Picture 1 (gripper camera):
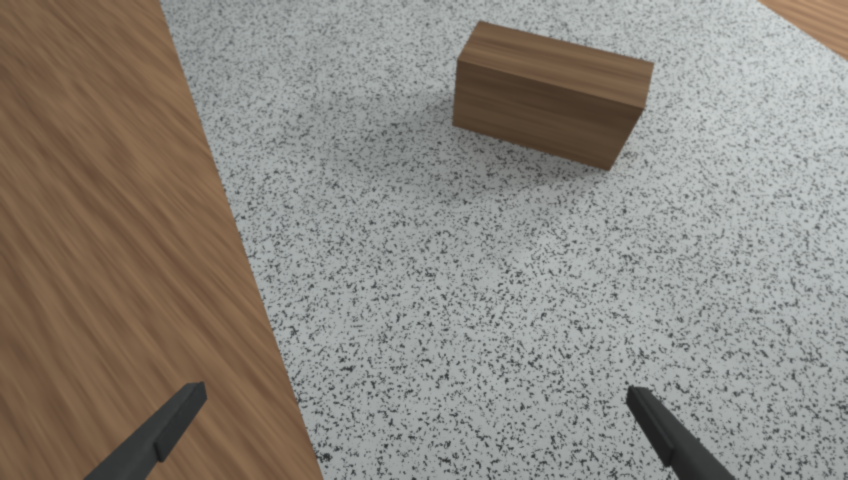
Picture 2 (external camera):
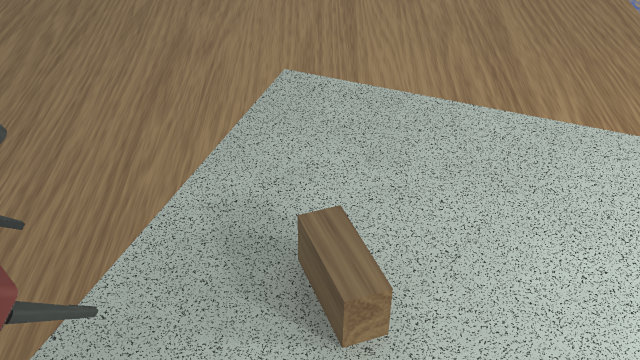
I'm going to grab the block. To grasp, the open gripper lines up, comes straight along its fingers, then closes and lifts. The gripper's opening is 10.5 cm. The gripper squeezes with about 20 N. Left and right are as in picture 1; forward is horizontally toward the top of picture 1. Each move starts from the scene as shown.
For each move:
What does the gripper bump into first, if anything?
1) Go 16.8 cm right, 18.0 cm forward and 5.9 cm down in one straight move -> The block
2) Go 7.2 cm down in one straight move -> Nothing
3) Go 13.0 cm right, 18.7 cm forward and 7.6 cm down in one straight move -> The block
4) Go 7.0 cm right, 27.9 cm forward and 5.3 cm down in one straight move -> Nothing
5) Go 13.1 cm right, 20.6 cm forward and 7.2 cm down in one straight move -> The block
